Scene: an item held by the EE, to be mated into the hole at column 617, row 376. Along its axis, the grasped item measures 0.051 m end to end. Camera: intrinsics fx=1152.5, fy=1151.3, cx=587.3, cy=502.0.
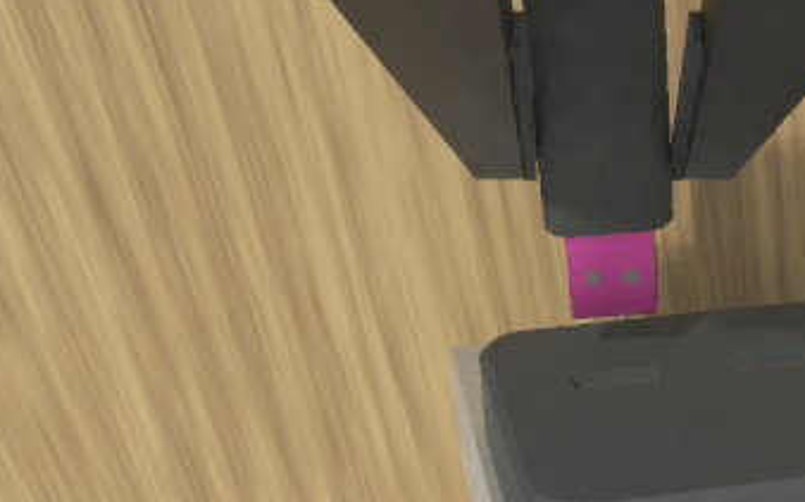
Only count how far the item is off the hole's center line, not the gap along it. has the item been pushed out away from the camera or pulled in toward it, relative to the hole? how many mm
pushed out away from the camera, 8.5 mm
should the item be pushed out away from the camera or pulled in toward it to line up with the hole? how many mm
pulled in toward the camera, 8.5 mm
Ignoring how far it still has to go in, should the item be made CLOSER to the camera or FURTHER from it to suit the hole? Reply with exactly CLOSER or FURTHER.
CLOSER
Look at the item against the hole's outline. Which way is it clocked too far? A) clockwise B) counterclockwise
A
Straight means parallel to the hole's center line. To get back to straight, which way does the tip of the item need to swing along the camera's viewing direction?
Toward the camera
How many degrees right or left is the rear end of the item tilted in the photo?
2.3° left.
